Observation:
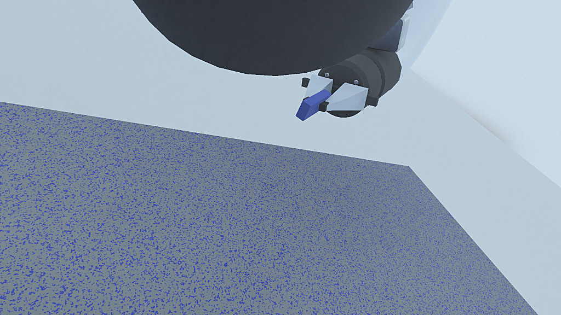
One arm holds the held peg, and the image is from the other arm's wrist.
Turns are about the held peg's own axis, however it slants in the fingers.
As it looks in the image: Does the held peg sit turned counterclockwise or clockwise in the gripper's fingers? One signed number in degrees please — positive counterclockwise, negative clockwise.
-18
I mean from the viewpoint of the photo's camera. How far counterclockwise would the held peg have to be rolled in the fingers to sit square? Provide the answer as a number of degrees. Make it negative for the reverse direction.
18
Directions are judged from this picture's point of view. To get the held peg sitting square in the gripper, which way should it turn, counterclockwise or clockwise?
counterclockwise
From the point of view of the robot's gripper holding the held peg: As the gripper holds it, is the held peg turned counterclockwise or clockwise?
counterclockwise
